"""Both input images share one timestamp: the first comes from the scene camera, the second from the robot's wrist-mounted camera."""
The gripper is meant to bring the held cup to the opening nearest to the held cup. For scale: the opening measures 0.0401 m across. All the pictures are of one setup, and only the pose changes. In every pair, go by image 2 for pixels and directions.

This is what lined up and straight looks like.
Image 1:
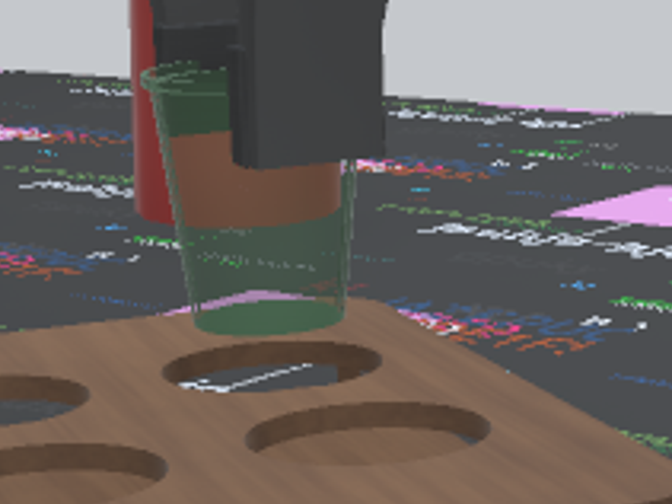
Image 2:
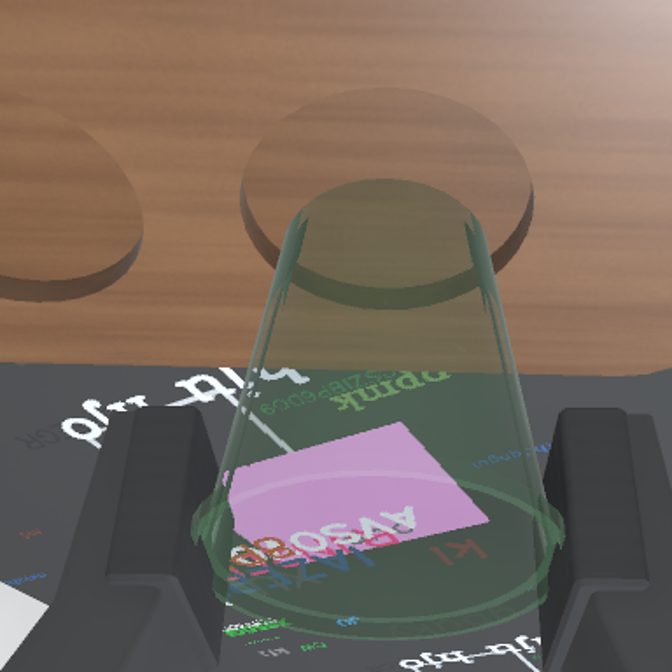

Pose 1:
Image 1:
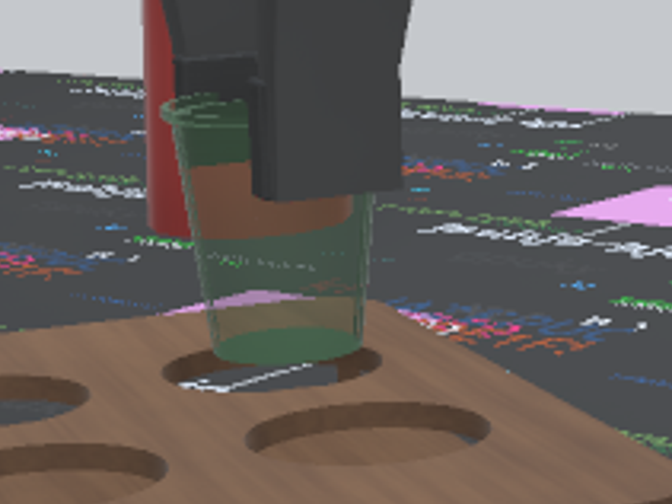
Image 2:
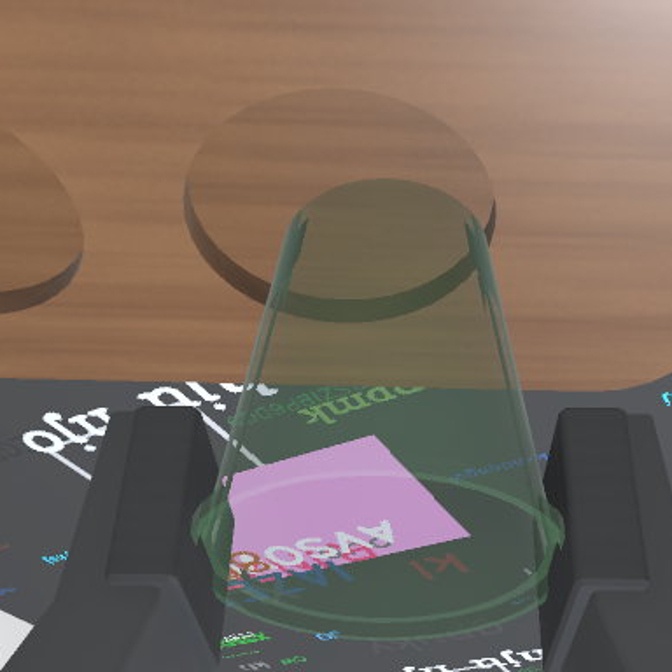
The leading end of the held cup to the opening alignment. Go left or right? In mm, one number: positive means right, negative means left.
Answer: -6
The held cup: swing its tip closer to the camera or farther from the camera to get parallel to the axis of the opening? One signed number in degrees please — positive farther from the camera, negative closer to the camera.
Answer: 0.0
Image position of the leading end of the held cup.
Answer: (385, 258)
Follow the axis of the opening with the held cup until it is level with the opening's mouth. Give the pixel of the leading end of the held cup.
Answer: (385, 250)
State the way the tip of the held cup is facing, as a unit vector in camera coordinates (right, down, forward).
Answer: [0.02, -0.85, 0.52]

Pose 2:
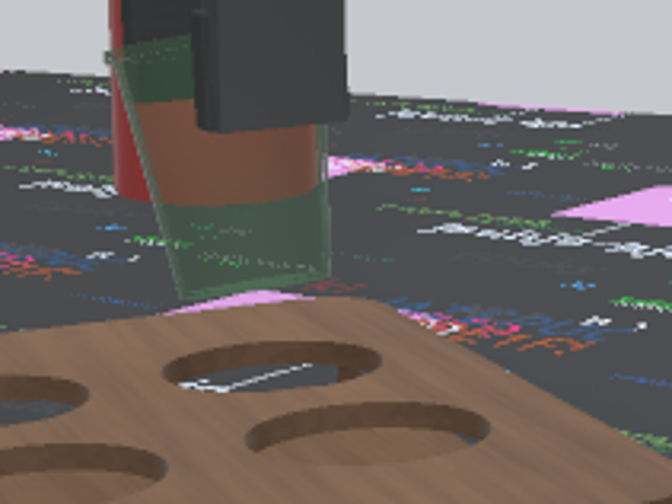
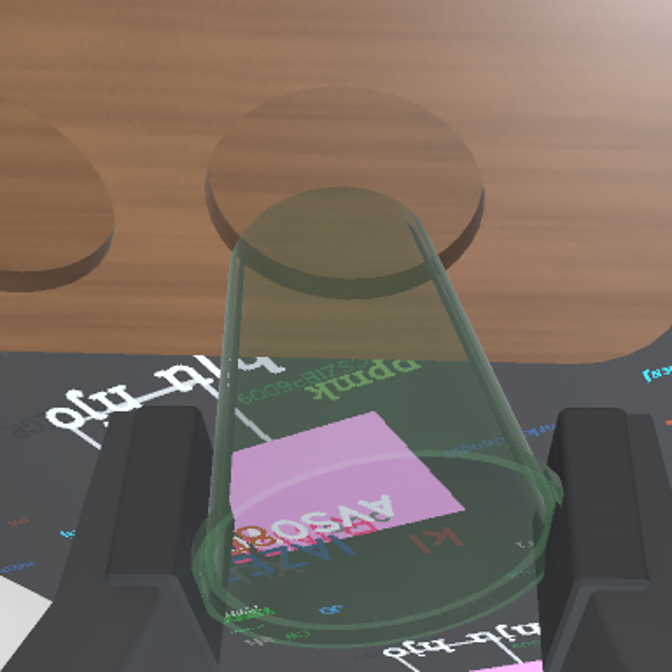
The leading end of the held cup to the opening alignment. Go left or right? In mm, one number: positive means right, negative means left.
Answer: +1
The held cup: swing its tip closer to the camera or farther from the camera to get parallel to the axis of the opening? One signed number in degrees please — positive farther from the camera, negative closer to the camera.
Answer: -3.9
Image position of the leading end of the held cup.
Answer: (331, 269)
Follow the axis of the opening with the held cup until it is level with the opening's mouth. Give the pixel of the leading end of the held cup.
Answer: (336, 192)
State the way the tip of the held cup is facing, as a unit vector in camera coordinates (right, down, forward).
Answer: [-0.15, -0.81, 0.56]
